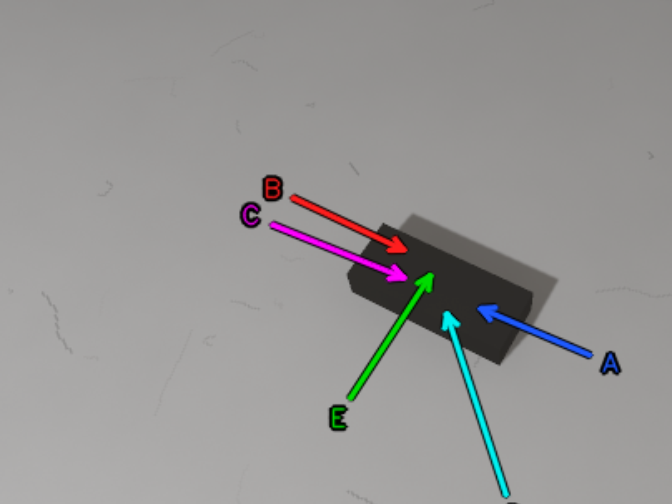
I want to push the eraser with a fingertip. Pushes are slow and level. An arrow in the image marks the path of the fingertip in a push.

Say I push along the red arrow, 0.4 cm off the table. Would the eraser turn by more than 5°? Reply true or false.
true
